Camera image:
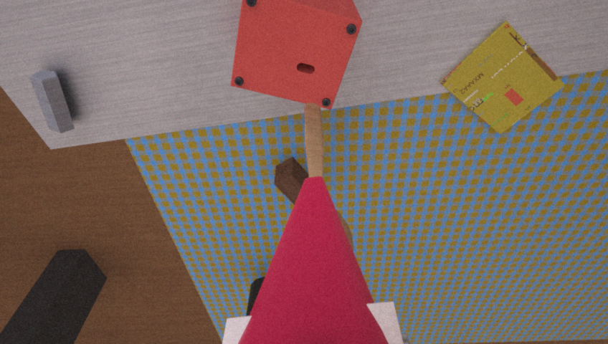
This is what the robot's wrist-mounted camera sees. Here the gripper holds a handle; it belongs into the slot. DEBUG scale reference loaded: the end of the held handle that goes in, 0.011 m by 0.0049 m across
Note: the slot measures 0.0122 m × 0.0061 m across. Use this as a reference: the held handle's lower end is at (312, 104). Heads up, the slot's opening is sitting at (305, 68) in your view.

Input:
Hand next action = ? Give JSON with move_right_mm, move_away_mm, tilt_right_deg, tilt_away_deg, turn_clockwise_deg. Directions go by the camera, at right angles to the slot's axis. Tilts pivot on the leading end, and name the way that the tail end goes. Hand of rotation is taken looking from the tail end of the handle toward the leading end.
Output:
{"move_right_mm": -3.8, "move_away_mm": -22.0, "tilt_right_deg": 0, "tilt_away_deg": 3, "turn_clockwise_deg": 4}
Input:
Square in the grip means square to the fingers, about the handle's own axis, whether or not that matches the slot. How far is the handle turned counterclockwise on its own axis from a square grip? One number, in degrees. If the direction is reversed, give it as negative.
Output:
-20.7
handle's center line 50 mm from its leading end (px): (314, 143)
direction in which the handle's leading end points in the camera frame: [0.00, -0.59, 0.81]
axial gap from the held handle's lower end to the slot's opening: 9.5 mm
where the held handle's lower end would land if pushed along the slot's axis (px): (312, 98)
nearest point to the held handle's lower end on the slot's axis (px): (305, 74)
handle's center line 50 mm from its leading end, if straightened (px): (314, 147)
